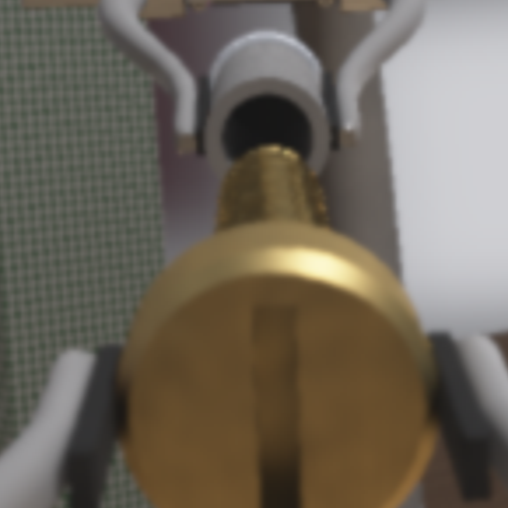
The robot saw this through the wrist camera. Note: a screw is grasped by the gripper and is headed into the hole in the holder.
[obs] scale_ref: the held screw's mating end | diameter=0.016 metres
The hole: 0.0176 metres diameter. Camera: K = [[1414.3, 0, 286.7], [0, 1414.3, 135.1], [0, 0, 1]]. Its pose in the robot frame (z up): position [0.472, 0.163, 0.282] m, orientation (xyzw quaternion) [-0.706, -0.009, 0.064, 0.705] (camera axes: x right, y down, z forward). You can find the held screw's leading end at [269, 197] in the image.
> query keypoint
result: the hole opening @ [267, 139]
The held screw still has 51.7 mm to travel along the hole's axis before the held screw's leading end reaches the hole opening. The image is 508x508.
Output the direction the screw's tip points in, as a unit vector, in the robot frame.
[-0.11, 0.98, 0.19]
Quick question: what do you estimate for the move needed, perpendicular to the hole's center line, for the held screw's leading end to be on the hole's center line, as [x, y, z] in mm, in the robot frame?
[-0.1, 0.2, -0.9]
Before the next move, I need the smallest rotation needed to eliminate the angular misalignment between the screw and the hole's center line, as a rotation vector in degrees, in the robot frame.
[0, 0, 0]
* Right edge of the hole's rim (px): [314, 139]
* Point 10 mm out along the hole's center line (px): [267, 149]
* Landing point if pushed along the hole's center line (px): [267, 134]
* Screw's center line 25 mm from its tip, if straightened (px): [271, 239]
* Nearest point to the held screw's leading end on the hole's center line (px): [269, 203]
